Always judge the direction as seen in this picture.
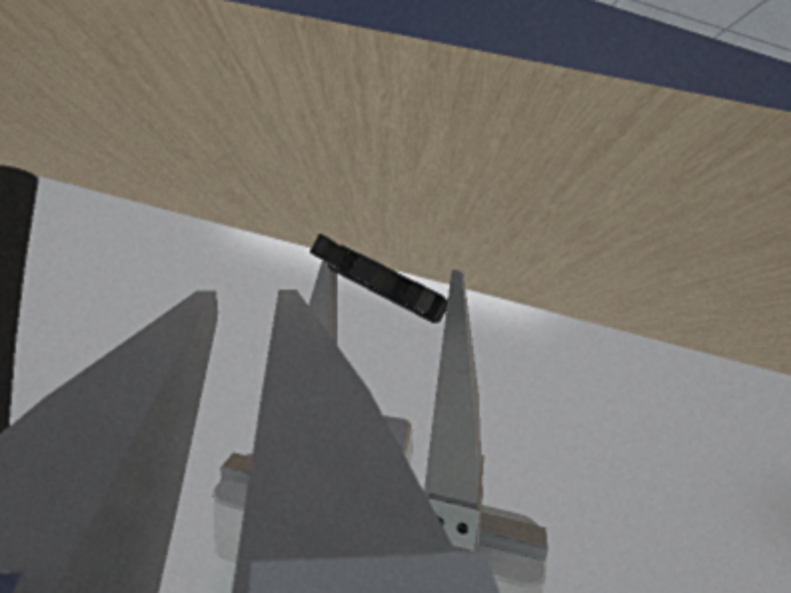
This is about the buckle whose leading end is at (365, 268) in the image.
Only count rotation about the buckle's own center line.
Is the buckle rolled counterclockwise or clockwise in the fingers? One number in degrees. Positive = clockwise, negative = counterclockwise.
19
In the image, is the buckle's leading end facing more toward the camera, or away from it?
Toward
